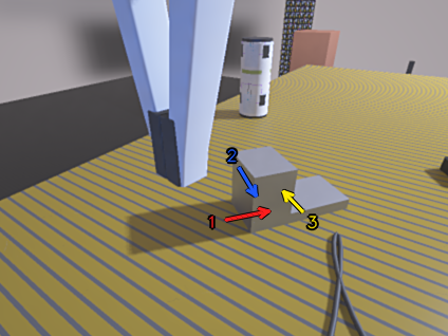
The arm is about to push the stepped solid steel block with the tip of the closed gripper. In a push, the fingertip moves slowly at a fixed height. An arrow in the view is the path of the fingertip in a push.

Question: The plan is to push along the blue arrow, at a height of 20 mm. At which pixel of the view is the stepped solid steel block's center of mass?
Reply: [273, 190]

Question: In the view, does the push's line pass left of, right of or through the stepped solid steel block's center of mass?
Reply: Left of it

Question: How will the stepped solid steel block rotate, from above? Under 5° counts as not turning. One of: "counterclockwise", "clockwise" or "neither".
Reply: counterclockwise
